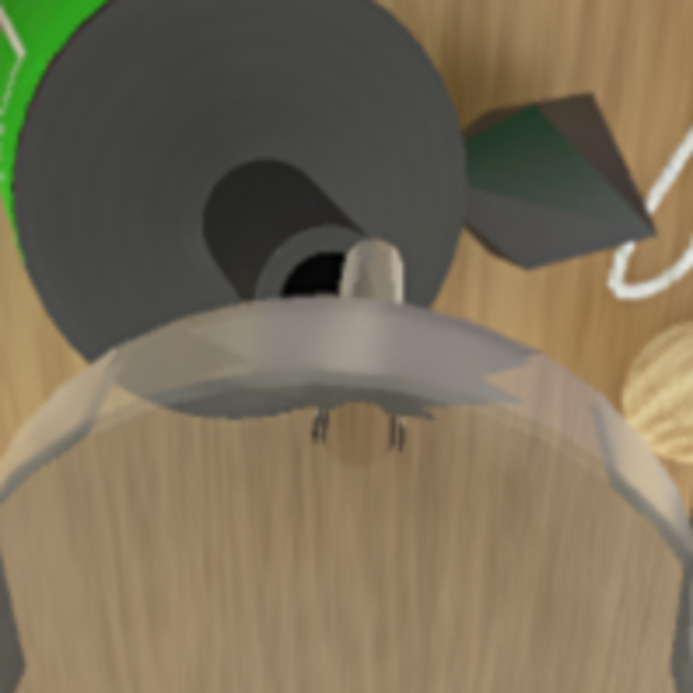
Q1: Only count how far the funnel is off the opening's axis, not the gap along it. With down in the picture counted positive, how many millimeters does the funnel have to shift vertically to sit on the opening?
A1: 7.0 mm
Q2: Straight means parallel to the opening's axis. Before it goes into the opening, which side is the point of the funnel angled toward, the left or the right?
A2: It's angled toward the right.
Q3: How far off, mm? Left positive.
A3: -3.2 mm
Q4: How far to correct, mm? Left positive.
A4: 3.2 mm
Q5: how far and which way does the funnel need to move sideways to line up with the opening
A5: 3.2 mm left
